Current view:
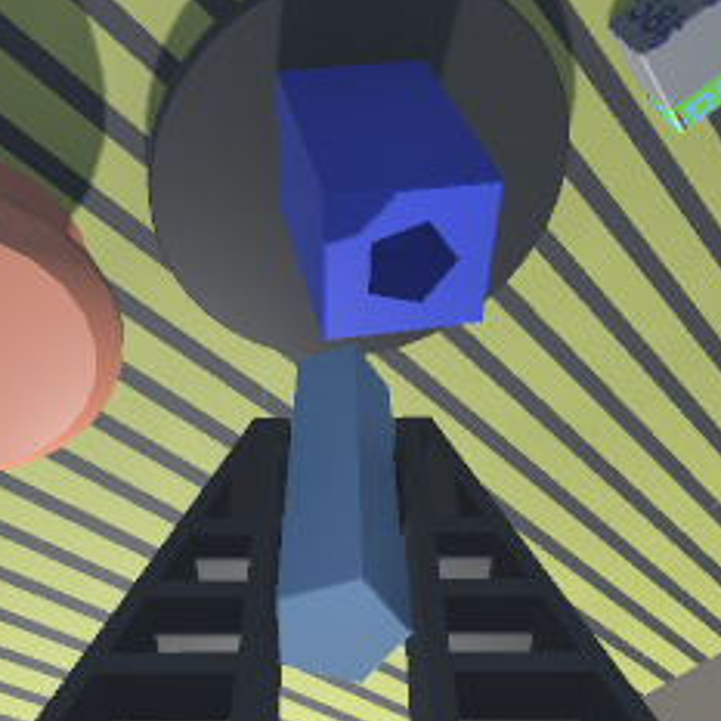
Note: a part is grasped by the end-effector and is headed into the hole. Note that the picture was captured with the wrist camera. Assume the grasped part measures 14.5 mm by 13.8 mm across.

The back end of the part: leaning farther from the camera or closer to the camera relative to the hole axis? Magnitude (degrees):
closer, 17°
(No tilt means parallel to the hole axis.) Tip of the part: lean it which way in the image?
Left
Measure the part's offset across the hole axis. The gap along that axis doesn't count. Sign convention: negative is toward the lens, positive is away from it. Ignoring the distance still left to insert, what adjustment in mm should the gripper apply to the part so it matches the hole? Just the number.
-7.8
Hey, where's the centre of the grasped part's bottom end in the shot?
(338, 386)
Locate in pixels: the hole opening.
(409, 264)
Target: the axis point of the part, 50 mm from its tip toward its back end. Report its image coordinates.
(338, 597)
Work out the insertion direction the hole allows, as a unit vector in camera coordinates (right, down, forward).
[-0.20, -0.68, 0.71]
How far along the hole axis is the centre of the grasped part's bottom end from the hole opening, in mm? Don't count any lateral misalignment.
11.4 mm
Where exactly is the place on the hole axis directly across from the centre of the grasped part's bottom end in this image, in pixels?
(430, 307)
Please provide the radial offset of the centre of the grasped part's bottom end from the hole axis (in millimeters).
18.5 mm
